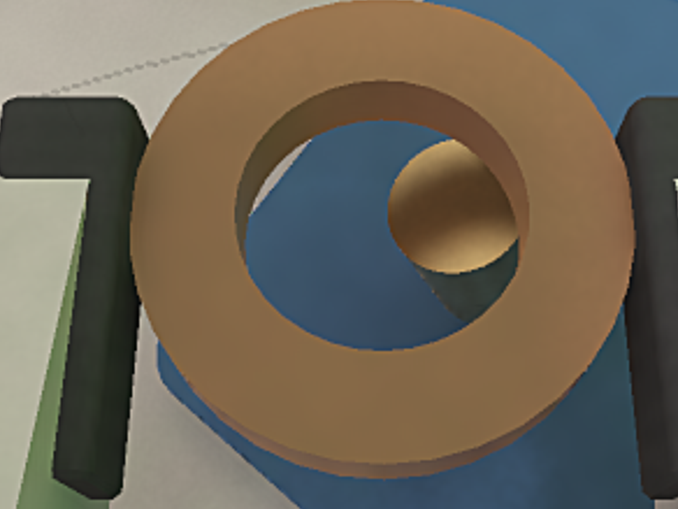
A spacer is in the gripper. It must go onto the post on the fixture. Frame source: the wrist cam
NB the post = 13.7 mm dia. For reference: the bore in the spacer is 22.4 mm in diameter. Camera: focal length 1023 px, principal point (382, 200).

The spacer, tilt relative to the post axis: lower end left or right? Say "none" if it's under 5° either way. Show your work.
Lower end at (382, 240)
10 mm back along its center line: (382, 188)
If it were straight, that would be at (342, 191)
The difference has a component of 37.9 px right
At about 13.15 px/mm, that's 37.9 / 13.15 = 2.9 mm
Its tail end leans asin(2.9 / 10) = 17° that way, so its lower end points left
Answer: left

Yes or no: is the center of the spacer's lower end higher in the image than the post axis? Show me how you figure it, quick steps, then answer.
Lower end at (382, 240), post at (457, 203)
Gap along the axis ≈ 11.8 mm
Pushed straight on, it lands at (419, 287)
Its miss has a component of 78.7 px toward the bottom of the picture
Scale that way ≈ 10.01 px/mm
Offset = 78.7 / 10.01 = 7.9 mm
Answer: no

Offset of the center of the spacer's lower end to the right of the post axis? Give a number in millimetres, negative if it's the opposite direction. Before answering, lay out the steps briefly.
Lower end at (382, 240), post at (457, 203)
Gap along the axis ≈ 11.8 mm
Pushed straight on, it lands at (419, 287)
Its miss has a component of 40.0 px left
Scale that way ≈ 10.53 px/mm
Offset = 40.0 / 10.53 = 3.8 mm
Answer: -3.8
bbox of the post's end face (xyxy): [387, 139, 529, 272]
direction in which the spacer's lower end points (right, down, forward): [0.00, 0.41, 0.91]
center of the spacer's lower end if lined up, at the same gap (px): (425, 148)
